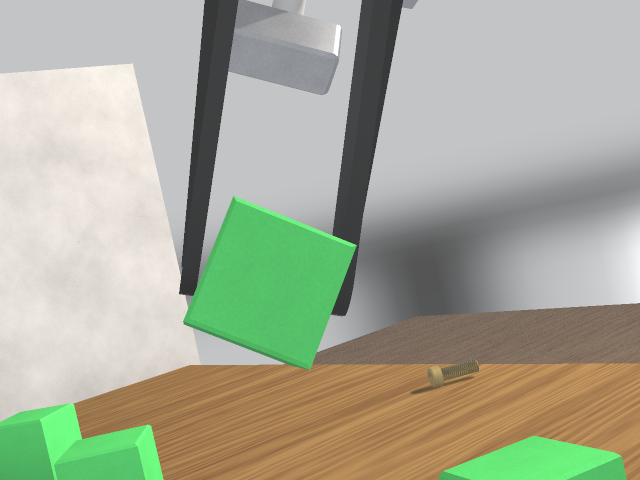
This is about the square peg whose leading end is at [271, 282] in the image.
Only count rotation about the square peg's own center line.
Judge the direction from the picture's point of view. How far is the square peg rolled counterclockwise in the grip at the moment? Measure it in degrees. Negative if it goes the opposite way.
-14
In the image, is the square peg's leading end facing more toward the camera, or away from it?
Toward
